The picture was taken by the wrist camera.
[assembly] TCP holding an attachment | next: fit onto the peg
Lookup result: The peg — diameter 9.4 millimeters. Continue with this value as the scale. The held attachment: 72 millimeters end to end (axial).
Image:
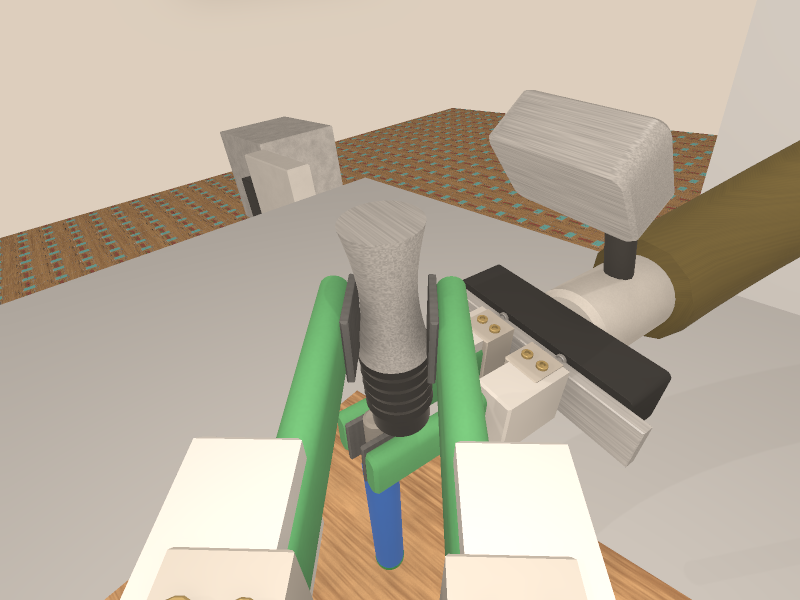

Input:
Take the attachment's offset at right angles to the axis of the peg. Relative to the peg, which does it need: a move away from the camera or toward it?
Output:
away
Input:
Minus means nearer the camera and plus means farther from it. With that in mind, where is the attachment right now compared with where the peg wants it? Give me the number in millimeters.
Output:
-7.1 mm
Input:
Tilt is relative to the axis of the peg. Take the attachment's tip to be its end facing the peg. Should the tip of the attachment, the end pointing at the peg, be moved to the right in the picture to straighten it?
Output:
No
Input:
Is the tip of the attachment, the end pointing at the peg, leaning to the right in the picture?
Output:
Yes
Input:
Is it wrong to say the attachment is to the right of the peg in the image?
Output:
No
